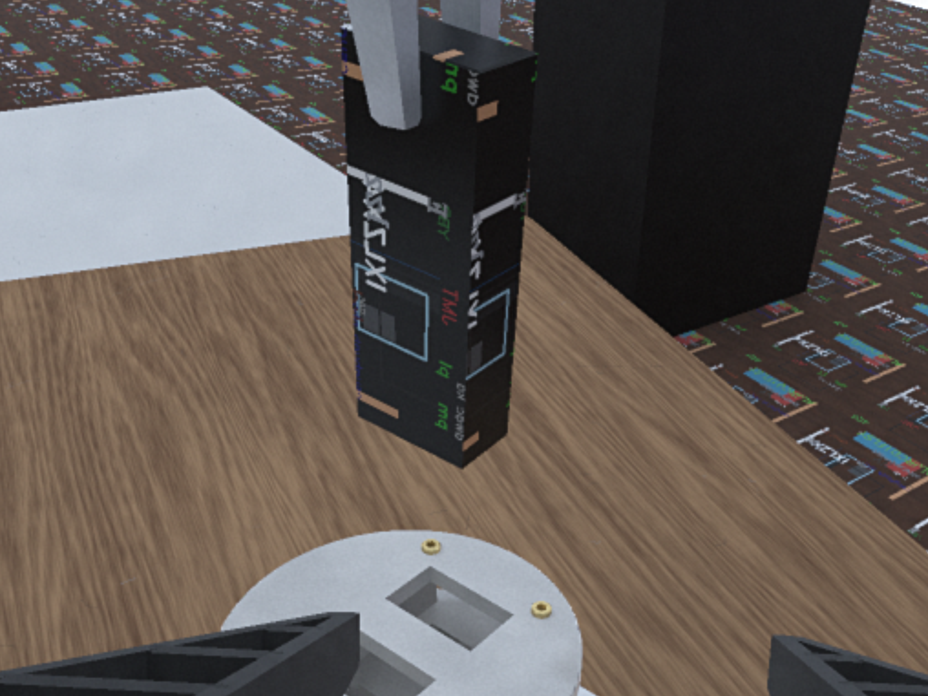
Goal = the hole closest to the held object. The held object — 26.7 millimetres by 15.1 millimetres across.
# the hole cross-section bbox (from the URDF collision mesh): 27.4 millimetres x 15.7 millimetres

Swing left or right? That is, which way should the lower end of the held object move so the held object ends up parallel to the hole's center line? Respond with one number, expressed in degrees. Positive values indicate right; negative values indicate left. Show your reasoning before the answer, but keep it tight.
Lower end at (432, 426)
50 mm back along its center line: (436, 189)
If it were straight, that would be at (423, 183)
The difference has a component of 12.7 px right
At about 5.88 px/mm, that's 12.7 / 5.88 = 2.2 mm
Its rear end leans asin(2.2 / 50) = 3° that way, so its lower end points left
Answer: 3
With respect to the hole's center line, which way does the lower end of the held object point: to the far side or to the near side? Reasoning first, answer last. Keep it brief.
Lower end at (432, 426)
50 mm back along its center line: (436, 189)
If it were straight, that would be at (423, 183)
The difference has a component of 5.7 px to the near side
At about 2.1 px/mm, that's 5.7 / 2.1 = 2.7 mm
Its rear end leans asin(2.7 / 50) = 3° that way, so its lower end points to the far side
Answer: far side
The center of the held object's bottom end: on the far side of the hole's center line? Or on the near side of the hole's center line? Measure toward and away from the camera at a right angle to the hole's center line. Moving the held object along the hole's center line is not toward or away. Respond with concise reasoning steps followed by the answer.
Lower end at (432, 426), hole at (449, 606)
Gap along the axis ≈ 52.6 mm
Pushed straight in, it lands at (439, 612)
Its miss has a component of 5.7 px to the near side
Scale that way ≈ 2.89 px/mm
Offset = 5.7 / 2.89 = 2.0 mm
Answer: near side
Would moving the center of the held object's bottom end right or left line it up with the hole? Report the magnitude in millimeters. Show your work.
Lower end at (432, 426), hole at (449, 606)
Gap along the axis ≈ 52.6 mm
Pushed straight in, it lands at (439, 612)
Its miss has a component of 10.1 px left
Scale that way ≈ 4.22 px/mm
Offset = 10.1 / 4.22 = 2.4 mm
Answer: right, 2.4 mm
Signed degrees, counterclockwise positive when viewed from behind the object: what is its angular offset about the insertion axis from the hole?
+4
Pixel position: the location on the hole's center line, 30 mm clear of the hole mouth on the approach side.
(446, 507)
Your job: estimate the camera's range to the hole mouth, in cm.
23.9 cm
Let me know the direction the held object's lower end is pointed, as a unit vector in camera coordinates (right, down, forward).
[-0.11, 0.74, 0.66]
